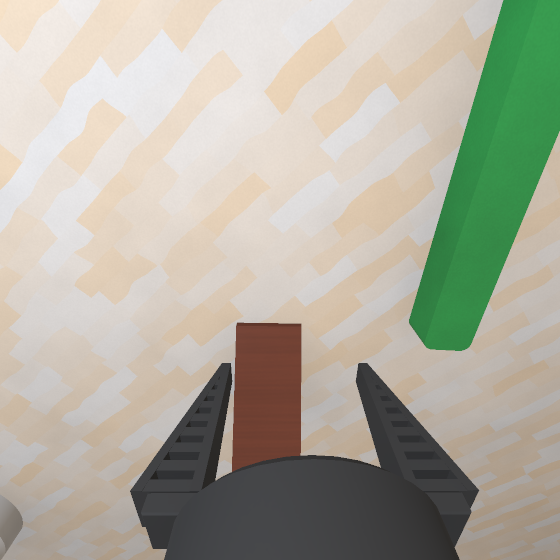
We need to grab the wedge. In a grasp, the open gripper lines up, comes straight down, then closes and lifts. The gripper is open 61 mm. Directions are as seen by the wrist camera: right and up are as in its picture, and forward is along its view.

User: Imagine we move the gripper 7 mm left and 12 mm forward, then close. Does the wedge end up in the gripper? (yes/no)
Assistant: yes

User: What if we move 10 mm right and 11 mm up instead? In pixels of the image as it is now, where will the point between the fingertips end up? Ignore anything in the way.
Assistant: (315, 349)

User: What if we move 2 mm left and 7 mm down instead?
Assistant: (289, 386)

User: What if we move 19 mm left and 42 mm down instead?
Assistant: (254, 458)
